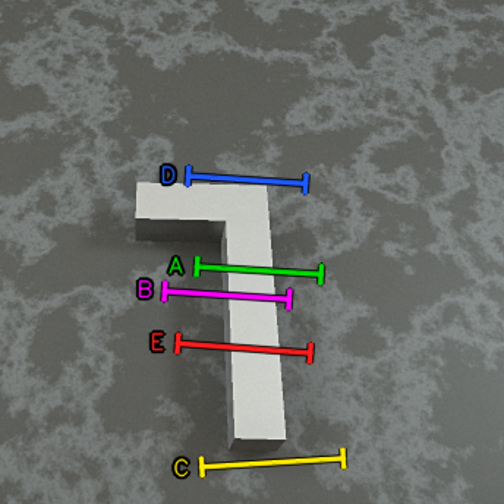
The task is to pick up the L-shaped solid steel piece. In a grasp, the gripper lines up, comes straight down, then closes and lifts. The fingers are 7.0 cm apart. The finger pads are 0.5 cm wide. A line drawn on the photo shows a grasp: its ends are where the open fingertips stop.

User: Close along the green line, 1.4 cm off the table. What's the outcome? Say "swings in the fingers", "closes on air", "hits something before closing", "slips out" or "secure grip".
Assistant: secure grip
